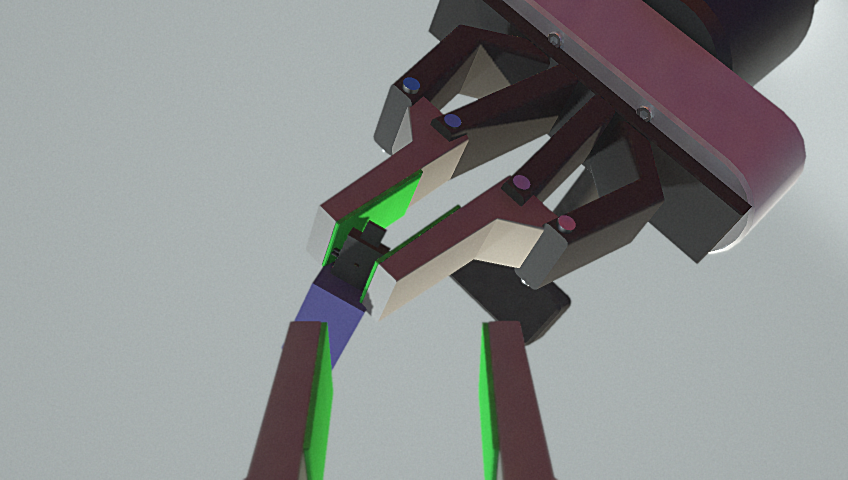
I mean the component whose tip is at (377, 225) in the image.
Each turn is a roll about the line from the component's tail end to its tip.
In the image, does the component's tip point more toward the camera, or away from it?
Toward
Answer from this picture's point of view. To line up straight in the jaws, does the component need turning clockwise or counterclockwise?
Clockwise
